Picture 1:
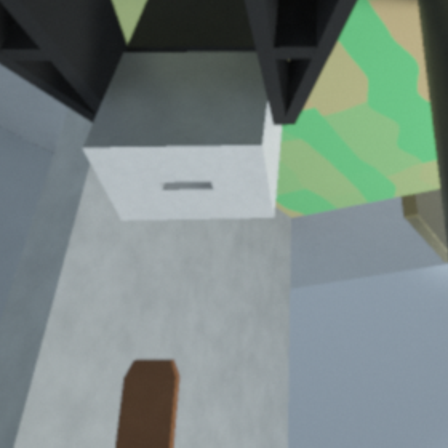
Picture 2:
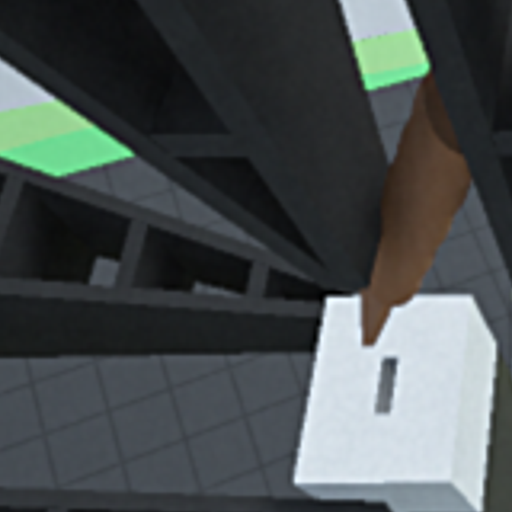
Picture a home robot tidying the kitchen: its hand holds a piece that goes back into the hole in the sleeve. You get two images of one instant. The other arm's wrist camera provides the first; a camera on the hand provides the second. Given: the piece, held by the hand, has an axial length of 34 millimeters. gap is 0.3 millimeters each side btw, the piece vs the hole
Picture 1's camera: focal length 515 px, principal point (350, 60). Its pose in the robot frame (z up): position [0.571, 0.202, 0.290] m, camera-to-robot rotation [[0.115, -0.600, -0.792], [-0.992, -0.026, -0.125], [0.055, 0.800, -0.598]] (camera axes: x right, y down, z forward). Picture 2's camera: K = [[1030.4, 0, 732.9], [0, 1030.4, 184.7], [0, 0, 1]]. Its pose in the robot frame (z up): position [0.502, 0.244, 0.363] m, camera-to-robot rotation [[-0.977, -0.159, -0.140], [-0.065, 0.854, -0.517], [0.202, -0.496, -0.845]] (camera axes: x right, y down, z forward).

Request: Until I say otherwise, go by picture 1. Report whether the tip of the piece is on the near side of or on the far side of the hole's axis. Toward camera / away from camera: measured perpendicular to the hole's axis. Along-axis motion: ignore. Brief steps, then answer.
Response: Picture 1: tip at (153, 359), hole at (186, 185)
Picture 2: tip at (364, 323), hole at (386, 385)
Let g be the gap along the axis, d the offset away from picture 1's camera, and s the offset to the right in picture 1
s ≈ 0.6 mm
In picture 1 it looks 15.1 mm out along the axis: 0.84 g + 0.54 d = 15.1
In picture 2 it looks 4.8 mm out along the axis: 0.41 g - 0.81 d + 0.43 s = 4.8
Solving: g = 16.3 mm, d = 2.6 mm
Answer: far side
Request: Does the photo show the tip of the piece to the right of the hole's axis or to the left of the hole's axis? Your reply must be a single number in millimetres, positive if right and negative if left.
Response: 0.6
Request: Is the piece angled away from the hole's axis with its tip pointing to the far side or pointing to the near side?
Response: near side
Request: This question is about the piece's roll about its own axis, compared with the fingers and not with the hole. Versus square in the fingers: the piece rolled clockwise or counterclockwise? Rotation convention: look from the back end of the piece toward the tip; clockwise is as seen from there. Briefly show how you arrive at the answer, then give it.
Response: Across its tip, its midline runs from (135, 359) to (172, 359)
Square in the fingers, that would run from (133, 360) to (173, 358)
So it's rolled about 11° counterclockwise
Answer: counterclockwise
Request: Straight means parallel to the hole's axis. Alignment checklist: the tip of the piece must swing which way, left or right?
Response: right
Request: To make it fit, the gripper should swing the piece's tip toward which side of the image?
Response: Right
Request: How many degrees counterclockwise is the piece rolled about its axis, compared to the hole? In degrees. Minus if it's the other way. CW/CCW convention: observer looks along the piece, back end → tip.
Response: 10
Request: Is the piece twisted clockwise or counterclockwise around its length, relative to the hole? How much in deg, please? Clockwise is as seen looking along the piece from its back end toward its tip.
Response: counterclockwise, 10°
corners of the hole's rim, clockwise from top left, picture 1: (159, 182), (211, 181), (213, 189), (162, 190)
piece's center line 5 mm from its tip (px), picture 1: (146, 427)
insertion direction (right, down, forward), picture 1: [-0.03, -0.68, 0.73]
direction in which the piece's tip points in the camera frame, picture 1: [-0.03, -0.92, 0.39]
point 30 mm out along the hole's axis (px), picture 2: (264, 246)
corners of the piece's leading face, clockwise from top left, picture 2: (359, 302), (368, 302), (369, 344), (361, 345)
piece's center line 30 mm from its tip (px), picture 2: (444, 140)
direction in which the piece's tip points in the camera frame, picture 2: [-0.43, 0.45, 0.79]
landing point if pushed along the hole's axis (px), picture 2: (415, 387)
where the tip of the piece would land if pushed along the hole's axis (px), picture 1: (189, 199)
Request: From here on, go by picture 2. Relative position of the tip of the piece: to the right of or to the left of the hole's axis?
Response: right
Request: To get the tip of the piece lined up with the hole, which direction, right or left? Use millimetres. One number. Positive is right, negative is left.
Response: -2.7
